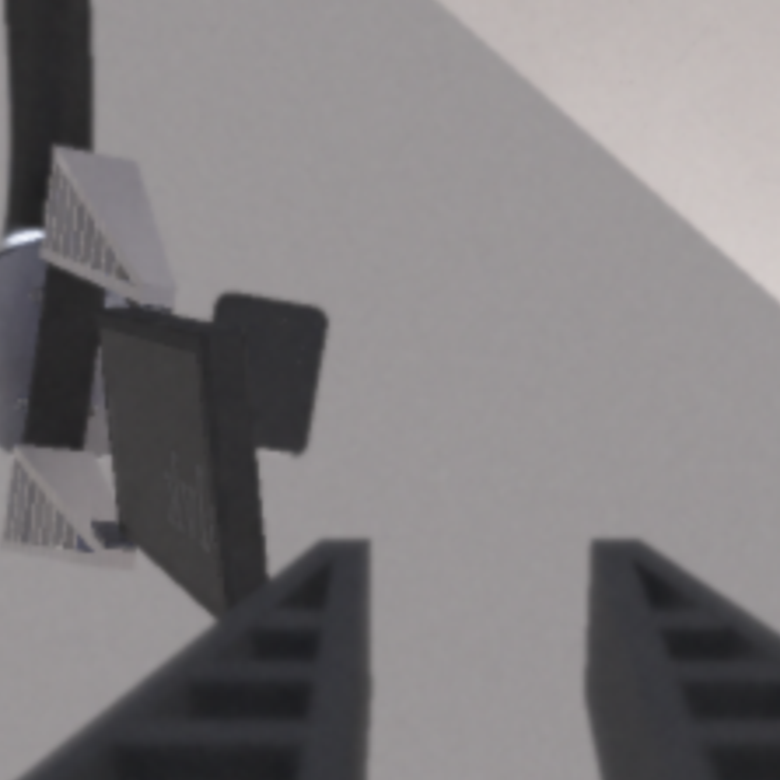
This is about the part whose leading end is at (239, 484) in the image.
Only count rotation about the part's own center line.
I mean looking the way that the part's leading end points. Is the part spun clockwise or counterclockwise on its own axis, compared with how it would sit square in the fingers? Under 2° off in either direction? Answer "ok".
Clockwise
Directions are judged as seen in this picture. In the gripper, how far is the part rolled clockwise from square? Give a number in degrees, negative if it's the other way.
-13.5
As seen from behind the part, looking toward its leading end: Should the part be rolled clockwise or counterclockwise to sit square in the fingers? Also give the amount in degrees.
Counterclockwise, 13.5°
